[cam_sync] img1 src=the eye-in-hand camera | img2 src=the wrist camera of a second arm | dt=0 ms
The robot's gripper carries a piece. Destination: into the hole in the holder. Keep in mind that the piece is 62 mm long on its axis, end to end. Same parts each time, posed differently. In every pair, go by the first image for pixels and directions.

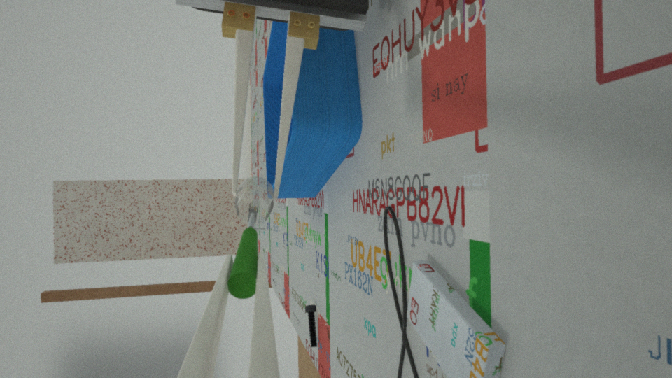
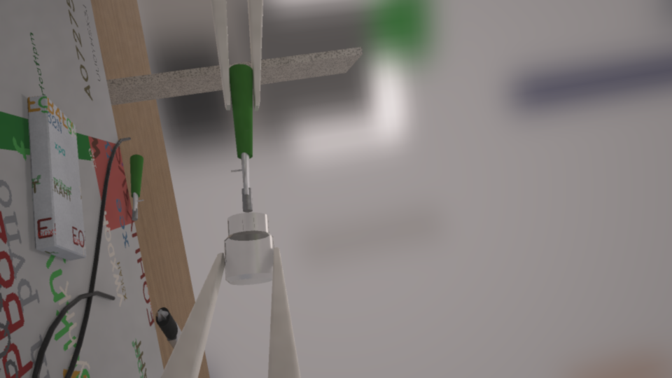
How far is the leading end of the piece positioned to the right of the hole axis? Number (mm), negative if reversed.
0.0
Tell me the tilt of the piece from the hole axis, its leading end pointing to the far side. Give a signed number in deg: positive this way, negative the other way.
0
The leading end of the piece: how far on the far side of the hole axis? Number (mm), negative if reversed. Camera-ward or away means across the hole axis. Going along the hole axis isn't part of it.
0.0
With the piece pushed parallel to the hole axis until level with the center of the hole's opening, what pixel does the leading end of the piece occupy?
(253, 210)

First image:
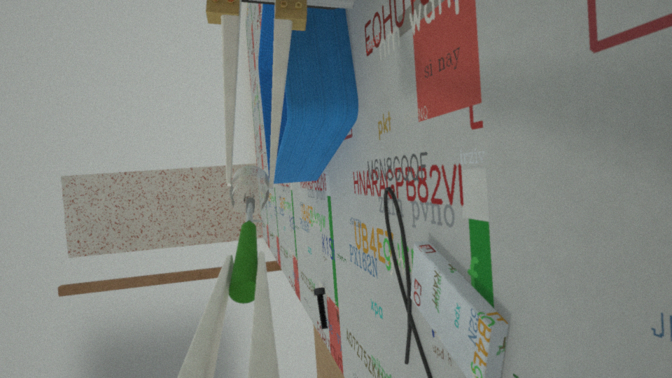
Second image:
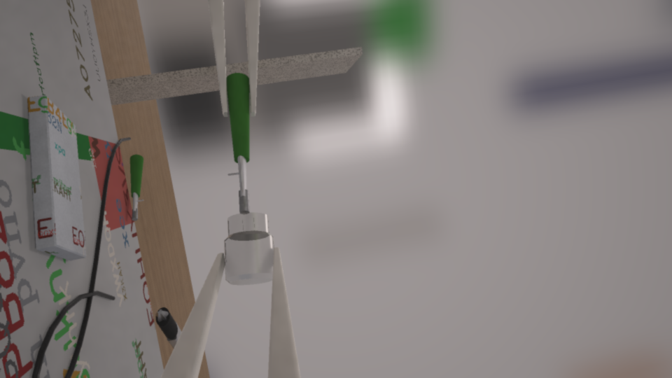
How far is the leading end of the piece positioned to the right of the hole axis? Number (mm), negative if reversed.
+1.1
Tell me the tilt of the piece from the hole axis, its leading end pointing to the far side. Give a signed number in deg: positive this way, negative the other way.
-6
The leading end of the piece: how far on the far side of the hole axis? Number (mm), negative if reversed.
-0.8
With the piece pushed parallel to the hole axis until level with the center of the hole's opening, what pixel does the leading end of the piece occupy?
(251, 199)

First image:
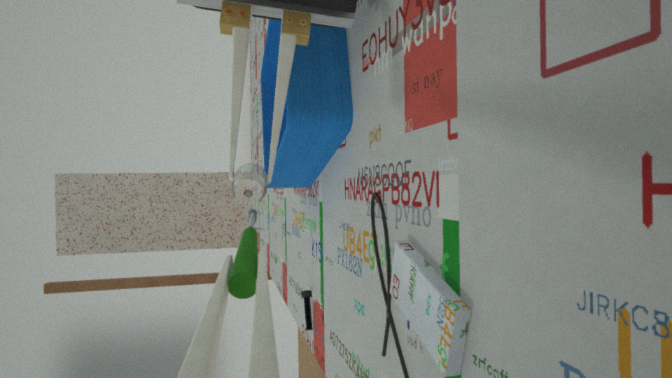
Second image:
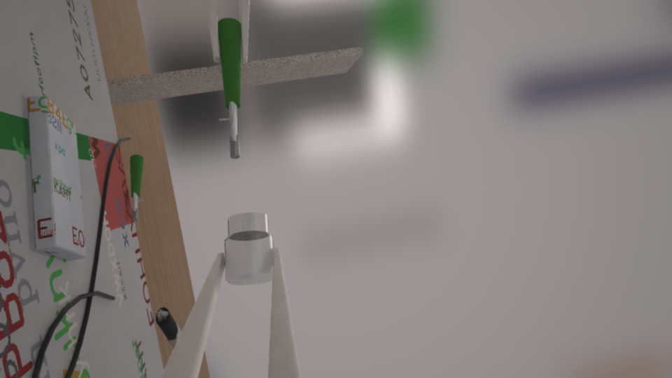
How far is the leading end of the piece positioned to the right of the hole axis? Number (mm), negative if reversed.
+3.7
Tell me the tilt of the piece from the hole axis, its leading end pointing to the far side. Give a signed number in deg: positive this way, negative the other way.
+1
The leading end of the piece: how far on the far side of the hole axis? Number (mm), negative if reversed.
-0.8
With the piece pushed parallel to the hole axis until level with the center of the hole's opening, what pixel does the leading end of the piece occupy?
(255, 193)

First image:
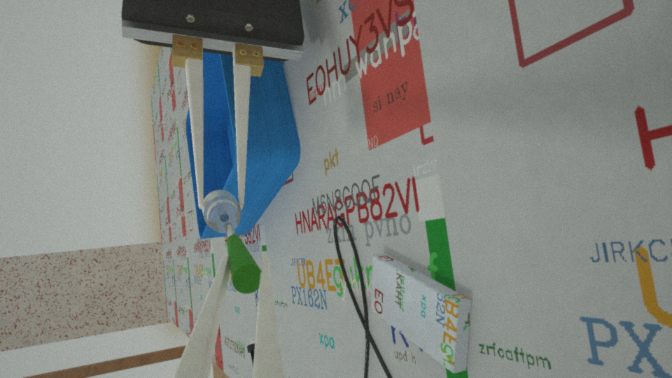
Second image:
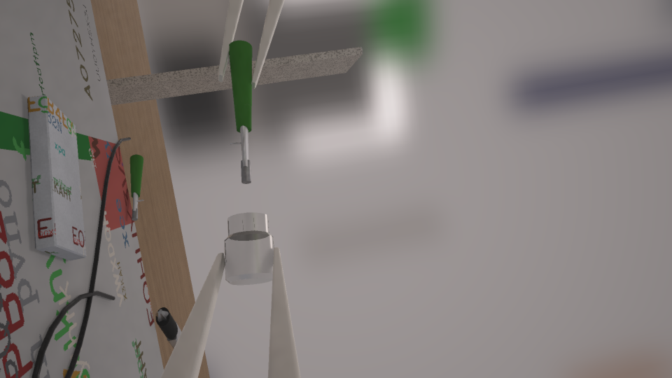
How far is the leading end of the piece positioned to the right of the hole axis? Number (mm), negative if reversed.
0.0
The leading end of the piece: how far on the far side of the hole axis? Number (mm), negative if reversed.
-0.1
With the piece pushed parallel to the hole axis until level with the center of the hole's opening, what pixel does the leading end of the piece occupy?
(224, 217)
